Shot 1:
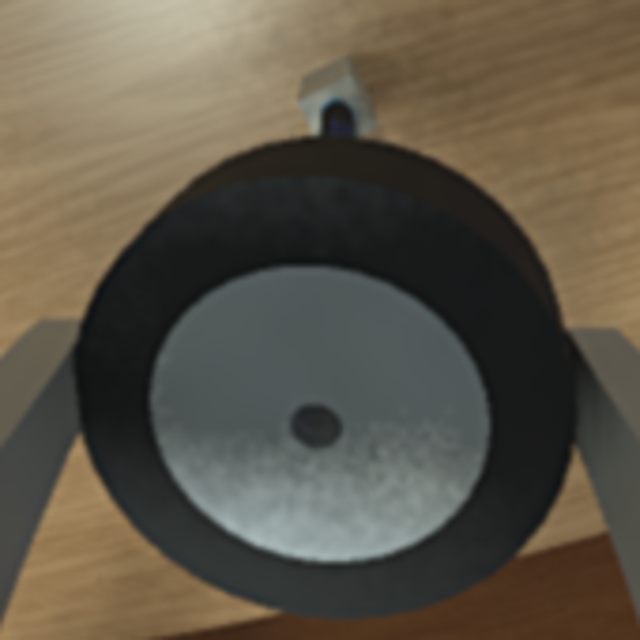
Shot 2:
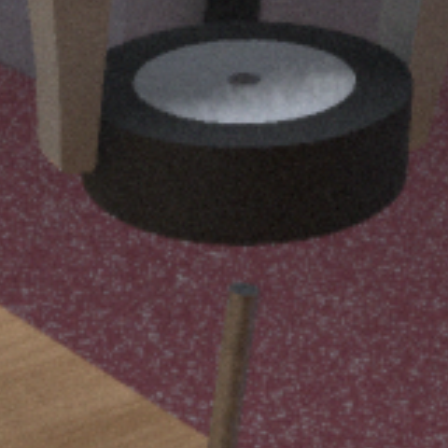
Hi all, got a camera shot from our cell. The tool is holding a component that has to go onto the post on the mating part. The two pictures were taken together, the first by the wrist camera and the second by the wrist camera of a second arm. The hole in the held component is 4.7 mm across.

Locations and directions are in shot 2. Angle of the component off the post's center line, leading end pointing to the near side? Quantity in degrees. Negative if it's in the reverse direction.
-4.1
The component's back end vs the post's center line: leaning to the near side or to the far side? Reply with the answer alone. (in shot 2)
Near side
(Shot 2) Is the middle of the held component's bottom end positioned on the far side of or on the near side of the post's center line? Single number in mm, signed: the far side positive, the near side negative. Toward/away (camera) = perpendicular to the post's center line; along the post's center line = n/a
4
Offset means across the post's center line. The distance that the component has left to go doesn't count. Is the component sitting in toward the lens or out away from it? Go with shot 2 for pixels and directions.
out
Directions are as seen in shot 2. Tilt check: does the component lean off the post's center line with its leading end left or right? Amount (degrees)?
6.6° right
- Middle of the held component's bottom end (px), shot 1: (337, 353)
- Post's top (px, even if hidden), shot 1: (338, 330)
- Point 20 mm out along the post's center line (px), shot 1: (338, 416)
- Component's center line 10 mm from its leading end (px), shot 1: (323, 402)
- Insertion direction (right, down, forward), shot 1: [0.01, -0.39, 0.92]
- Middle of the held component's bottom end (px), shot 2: (242, 174)
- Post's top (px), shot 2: (244, 289)
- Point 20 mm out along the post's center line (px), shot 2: (263, 158)
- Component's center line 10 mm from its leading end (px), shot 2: (243, 109)
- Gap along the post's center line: 16 mm
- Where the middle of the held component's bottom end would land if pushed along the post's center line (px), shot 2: (229, 275)
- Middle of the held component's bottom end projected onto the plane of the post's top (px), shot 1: (337, 293)
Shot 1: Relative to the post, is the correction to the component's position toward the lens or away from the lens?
Away from the lens
